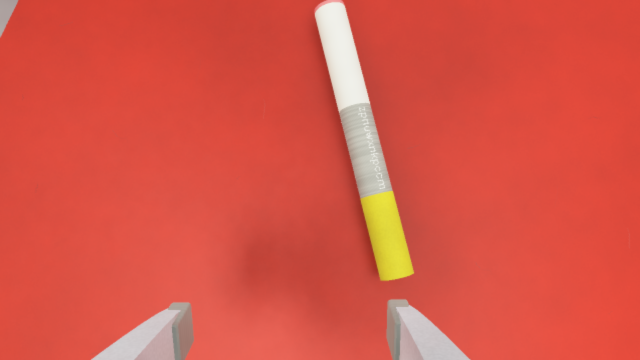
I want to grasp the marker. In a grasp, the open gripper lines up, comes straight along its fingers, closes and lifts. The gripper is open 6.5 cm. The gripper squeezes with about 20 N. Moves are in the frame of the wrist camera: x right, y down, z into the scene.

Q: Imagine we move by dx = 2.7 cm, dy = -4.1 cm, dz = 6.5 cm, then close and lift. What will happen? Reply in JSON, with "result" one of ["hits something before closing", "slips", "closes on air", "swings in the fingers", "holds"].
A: {"result": "holds"}

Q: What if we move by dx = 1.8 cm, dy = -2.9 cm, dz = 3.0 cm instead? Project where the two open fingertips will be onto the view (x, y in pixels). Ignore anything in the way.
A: (258, 225) and (418, 223)

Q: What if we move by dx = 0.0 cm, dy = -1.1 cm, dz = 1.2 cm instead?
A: (203, 279) and (381, 276)
